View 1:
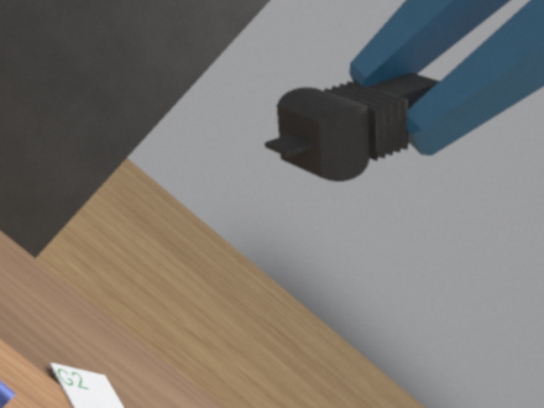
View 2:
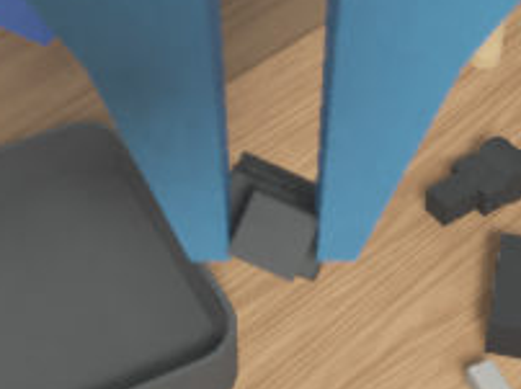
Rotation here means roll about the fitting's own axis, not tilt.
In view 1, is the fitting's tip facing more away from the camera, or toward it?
Toward
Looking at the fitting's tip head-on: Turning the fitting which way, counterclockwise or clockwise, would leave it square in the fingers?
Clockwise
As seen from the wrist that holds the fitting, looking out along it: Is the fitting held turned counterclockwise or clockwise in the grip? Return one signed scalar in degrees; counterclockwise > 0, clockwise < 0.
-24.0
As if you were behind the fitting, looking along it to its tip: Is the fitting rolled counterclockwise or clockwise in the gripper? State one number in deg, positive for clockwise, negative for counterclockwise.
+24.0
